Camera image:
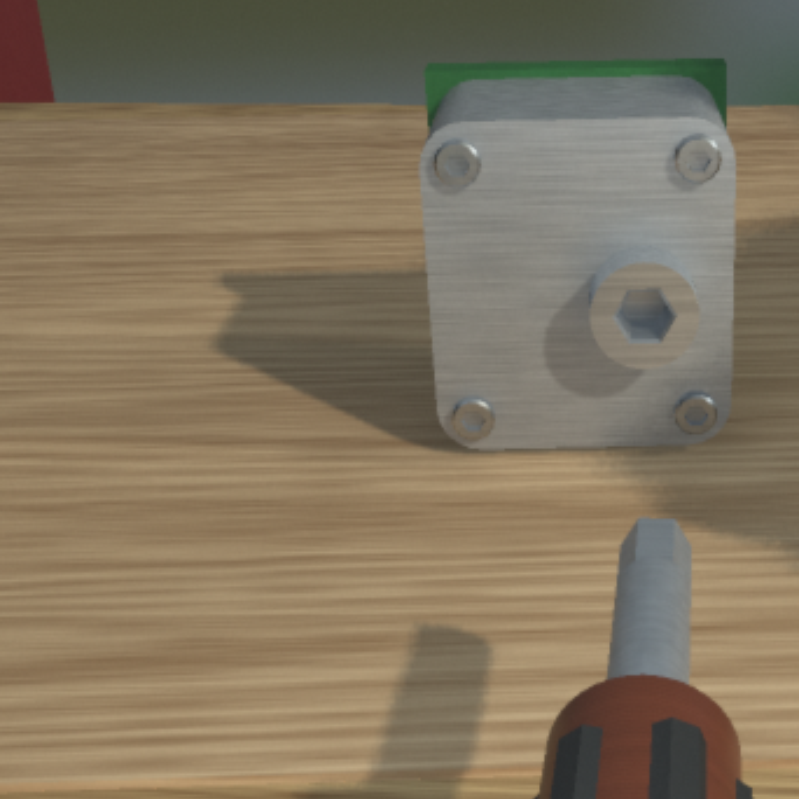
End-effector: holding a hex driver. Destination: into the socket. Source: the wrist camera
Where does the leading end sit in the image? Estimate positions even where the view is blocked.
(656, 544)
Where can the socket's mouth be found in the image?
(644, 316)
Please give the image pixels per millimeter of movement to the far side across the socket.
6.8
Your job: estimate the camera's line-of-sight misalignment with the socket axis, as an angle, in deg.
18°
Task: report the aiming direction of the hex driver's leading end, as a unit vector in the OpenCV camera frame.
[0.04, -0.50, 0.87]
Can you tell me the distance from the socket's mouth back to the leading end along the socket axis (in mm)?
76 mm
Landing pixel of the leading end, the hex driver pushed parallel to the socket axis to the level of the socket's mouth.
(632, 314)
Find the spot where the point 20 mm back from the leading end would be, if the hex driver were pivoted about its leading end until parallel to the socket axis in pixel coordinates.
(666, 639)
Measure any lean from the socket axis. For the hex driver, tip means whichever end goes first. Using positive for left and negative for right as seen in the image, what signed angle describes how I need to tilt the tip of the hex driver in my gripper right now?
4°
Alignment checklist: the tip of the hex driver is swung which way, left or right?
right
